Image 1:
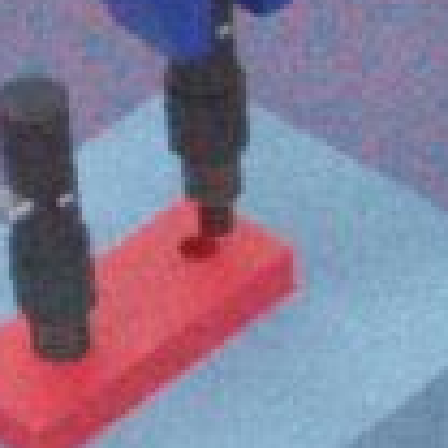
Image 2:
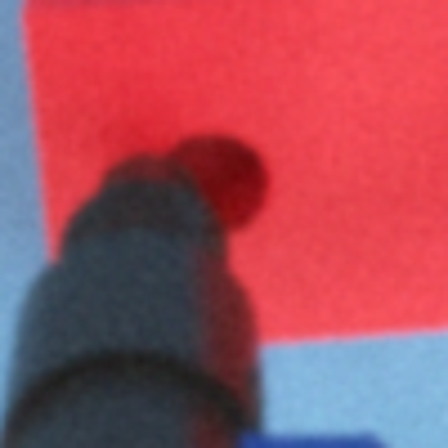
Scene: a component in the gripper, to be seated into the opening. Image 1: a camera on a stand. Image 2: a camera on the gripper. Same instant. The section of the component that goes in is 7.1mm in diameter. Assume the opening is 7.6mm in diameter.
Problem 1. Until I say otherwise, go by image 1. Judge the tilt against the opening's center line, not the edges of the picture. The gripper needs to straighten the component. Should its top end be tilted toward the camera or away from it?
toward
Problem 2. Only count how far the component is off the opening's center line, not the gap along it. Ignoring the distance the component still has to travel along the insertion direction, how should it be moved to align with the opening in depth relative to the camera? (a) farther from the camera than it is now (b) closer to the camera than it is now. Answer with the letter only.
b
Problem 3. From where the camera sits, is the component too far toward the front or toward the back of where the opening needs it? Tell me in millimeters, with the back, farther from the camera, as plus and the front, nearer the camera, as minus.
+2.5 mm
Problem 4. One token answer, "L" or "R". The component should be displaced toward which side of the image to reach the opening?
L
